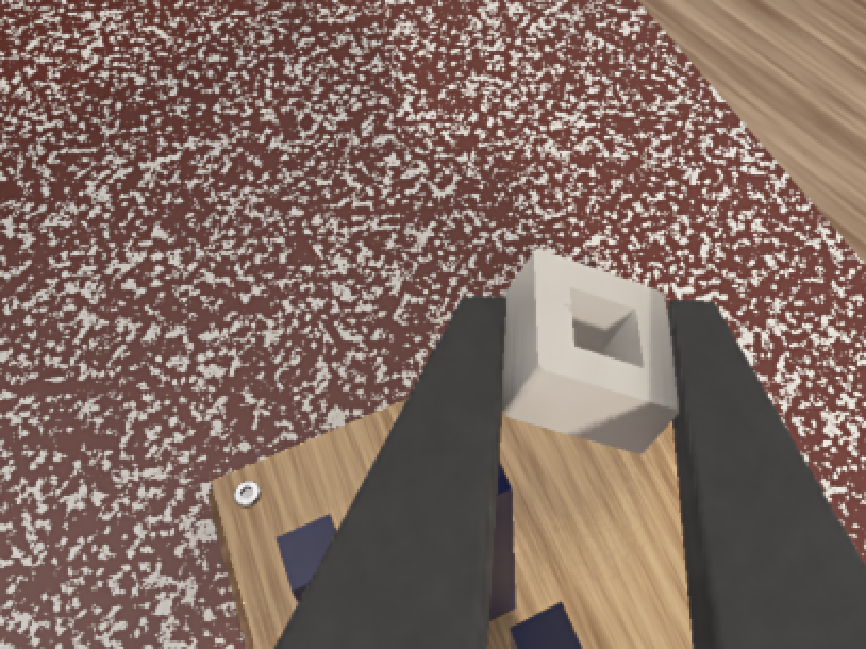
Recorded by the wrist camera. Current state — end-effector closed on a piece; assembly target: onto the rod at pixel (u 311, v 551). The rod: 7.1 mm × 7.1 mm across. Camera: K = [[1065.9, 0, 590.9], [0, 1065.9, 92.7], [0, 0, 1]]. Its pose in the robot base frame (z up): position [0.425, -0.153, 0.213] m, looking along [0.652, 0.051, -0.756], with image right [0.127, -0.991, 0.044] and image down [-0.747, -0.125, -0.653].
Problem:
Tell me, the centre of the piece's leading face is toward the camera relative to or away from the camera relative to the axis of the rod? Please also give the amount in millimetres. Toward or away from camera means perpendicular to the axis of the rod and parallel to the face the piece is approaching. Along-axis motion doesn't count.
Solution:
Away, 6.0 mm
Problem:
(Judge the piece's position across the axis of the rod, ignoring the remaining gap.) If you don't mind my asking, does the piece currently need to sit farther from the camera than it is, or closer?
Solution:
closer
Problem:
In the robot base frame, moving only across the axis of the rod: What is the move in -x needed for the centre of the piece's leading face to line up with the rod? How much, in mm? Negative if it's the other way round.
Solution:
18.4
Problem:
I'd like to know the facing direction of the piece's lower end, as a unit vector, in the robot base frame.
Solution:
[-0.29, 0.41, -0.86]
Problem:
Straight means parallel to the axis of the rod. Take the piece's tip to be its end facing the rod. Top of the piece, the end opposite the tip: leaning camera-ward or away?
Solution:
Away
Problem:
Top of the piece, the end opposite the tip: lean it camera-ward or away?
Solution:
Camera-ward
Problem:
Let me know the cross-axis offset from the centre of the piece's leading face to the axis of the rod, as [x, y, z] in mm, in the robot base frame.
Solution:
[-18.4, 29.7, 0.0]
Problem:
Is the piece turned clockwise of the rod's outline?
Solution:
Yes.
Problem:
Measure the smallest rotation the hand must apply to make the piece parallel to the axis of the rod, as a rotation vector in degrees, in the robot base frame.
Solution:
[-25, -18, 0]
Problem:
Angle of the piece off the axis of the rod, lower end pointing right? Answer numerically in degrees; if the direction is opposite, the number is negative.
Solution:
-29
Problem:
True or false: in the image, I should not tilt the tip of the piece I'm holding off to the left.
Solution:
True
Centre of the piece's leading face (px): (569, 373)
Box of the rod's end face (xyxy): [275, 513, 347, 591]
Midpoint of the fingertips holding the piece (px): (587, 317)
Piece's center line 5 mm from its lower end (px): (589, 347)
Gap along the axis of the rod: 21.3 mm
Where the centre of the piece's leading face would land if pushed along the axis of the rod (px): (565, 444)
